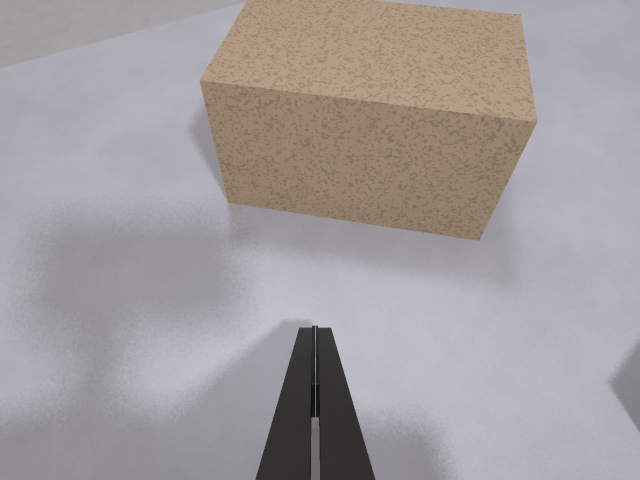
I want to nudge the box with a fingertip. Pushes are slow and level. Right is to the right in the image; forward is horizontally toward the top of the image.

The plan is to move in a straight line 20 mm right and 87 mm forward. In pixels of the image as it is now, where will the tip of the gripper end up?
(362, 152)

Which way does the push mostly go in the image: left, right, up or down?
up

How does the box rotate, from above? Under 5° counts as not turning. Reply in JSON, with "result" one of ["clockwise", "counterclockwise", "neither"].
{"result": "neither"}

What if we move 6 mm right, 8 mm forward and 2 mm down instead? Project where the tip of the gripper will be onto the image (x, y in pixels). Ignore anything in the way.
(332, 318)
